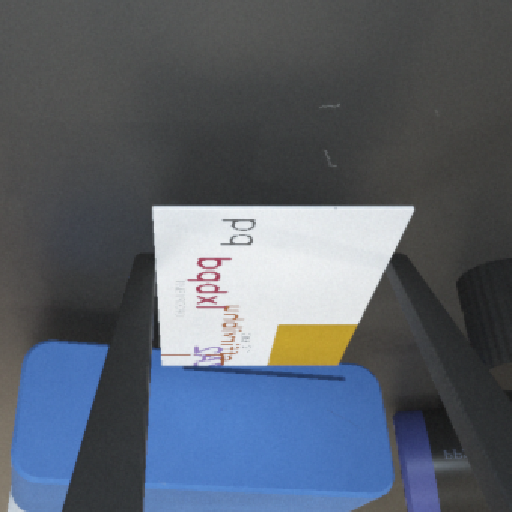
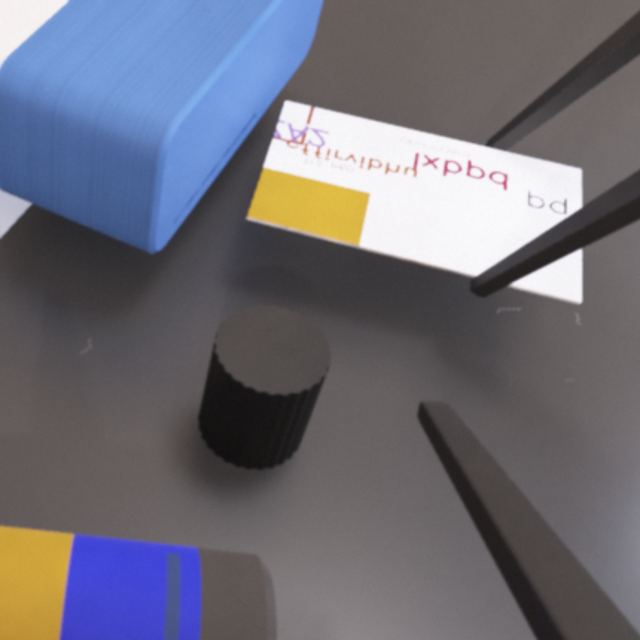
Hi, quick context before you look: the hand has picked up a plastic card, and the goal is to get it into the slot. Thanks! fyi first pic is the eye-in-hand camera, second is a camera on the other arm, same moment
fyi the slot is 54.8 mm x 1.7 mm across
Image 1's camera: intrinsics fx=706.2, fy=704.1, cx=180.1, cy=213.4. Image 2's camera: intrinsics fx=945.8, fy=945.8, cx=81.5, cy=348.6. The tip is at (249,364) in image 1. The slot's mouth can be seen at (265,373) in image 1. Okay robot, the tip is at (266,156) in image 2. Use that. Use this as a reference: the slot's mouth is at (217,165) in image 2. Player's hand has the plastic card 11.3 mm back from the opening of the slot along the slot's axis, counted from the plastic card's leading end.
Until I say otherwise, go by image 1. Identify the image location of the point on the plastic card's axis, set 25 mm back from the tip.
(256,330)

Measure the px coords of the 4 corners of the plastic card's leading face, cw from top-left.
(166,363), (332,363), (332,365), (166,365)

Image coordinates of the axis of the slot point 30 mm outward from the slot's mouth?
(296,337)

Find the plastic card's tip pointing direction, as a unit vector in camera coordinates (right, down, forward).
[0.00, 0.56, 0.83]

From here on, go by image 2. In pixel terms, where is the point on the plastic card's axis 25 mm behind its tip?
(354,177)

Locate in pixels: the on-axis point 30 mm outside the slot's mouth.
(316,202)

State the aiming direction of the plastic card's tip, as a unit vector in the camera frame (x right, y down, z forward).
[-0.95, -0.27, 0.17]

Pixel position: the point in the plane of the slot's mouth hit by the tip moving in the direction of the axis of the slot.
(230,143)

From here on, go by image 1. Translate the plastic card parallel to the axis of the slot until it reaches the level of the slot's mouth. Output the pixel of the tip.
(239,377)

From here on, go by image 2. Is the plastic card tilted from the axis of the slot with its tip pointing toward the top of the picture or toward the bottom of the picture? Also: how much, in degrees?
7 deg down

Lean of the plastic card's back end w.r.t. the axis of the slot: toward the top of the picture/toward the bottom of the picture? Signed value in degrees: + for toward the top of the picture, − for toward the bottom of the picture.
7

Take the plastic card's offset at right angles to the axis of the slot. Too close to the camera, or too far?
Too far.

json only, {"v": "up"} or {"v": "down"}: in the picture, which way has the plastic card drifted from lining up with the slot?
{"v": "up"}

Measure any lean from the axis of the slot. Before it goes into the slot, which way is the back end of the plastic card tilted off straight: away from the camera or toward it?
The back end is tilted 9° away from the camera.

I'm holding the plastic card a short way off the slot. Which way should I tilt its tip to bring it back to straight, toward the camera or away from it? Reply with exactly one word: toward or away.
away
